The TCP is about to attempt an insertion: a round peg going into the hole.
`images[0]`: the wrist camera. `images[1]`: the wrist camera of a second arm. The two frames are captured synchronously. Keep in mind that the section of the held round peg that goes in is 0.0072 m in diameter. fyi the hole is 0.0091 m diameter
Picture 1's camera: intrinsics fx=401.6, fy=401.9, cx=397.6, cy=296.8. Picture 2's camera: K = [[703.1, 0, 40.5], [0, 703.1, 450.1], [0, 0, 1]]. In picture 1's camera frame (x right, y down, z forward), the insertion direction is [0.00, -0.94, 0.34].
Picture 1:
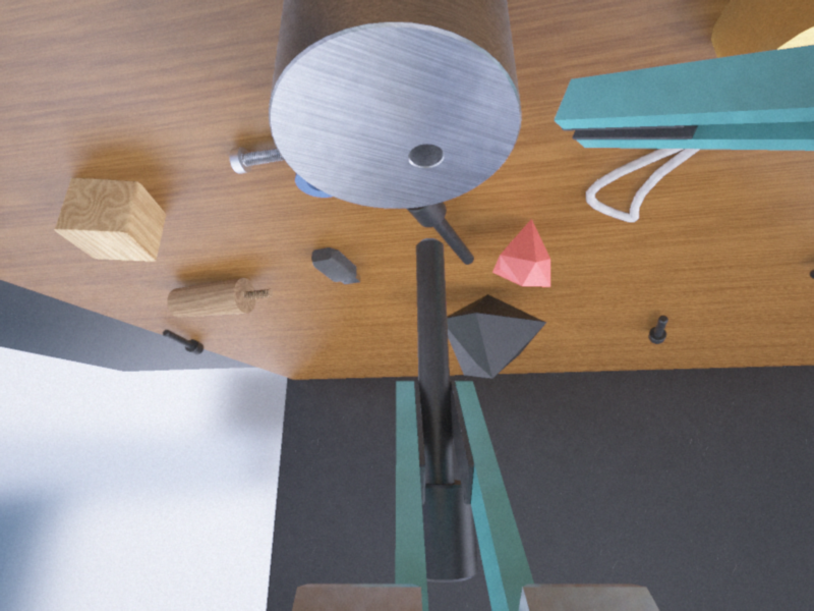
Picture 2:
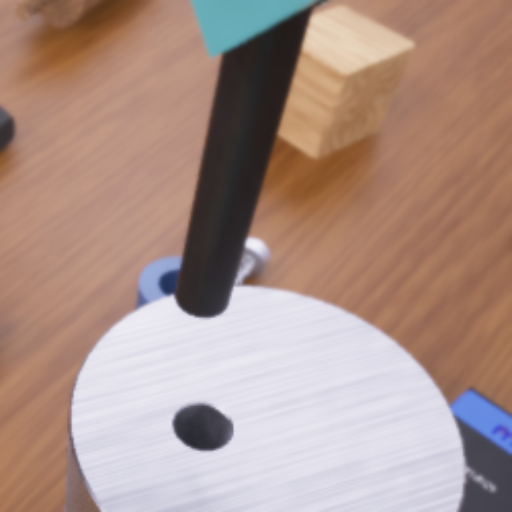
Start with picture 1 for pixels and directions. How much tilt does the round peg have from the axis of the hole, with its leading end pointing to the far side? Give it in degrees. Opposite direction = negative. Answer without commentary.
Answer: 0.0

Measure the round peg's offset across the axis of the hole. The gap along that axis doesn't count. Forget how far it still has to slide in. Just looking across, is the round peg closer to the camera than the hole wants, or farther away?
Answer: farther away

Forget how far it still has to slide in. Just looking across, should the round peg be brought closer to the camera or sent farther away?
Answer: closer

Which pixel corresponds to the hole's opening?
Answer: [426, 156]

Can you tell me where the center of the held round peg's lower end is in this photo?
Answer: [429, 242]

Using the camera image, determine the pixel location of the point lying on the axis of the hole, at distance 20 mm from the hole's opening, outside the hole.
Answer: [427, 222]

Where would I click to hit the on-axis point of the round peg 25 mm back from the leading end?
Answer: [432, 336]

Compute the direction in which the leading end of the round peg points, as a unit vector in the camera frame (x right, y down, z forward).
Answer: [0.00, -0.94, 0.34]

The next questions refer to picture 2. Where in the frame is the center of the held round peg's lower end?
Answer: [200, 304]

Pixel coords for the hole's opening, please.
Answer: [202, 426]

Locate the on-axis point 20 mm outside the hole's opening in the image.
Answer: [229, 339]

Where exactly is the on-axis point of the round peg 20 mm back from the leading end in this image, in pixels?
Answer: [231, 173]

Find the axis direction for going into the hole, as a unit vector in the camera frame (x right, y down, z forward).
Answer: [0.01, 0.56, 0.83]

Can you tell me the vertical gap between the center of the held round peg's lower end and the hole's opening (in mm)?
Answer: 22.7 mm

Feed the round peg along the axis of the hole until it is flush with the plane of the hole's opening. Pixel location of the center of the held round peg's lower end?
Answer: [175, 407]

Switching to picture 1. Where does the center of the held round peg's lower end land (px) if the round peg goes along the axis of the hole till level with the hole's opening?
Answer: [427, 169]
